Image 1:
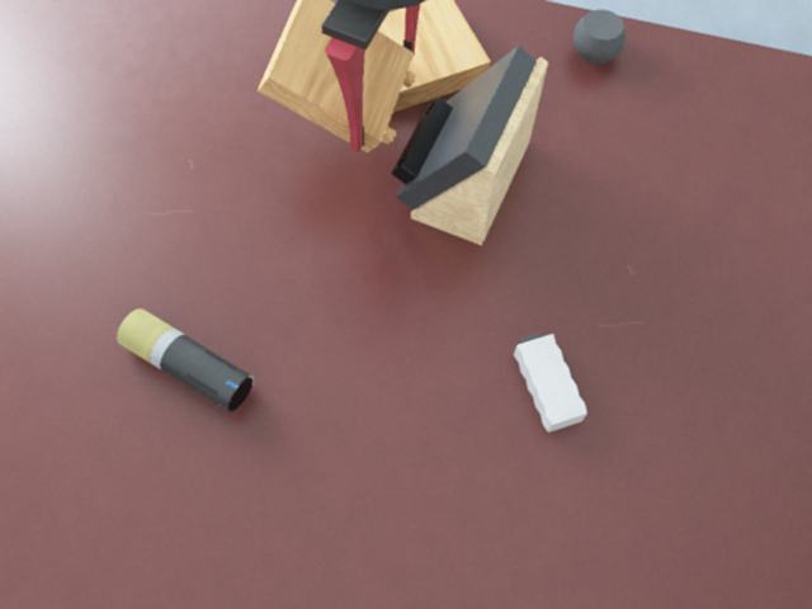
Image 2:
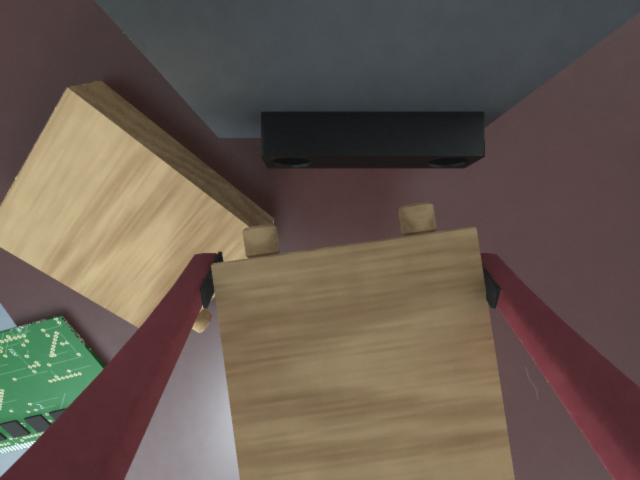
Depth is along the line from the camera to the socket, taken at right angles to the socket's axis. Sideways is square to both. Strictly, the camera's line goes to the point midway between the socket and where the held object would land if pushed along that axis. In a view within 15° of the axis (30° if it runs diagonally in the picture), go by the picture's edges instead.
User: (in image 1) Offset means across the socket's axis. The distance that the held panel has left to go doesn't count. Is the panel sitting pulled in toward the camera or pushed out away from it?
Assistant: Pushed out away from the camera, 4.3 mm.
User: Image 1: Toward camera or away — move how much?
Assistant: 4.3 mm toward the camera.
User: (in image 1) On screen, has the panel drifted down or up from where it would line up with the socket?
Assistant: Up
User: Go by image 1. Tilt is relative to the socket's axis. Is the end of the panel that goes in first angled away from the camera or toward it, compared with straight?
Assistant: away
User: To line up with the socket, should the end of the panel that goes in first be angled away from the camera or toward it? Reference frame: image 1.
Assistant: toward
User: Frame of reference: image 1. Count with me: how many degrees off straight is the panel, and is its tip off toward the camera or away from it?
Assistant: 5 degrees, away from the camera.
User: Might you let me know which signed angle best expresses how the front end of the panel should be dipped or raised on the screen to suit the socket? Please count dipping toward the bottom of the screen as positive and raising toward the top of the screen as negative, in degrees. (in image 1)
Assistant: +7°
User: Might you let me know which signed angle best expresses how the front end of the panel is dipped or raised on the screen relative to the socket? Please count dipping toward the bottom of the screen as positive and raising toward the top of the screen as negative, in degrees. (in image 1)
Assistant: -7°
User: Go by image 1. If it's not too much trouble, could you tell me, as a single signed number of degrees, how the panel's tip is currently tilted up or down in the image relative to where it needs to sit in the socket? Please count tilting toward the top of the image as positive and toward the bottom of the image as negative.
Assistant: +7°
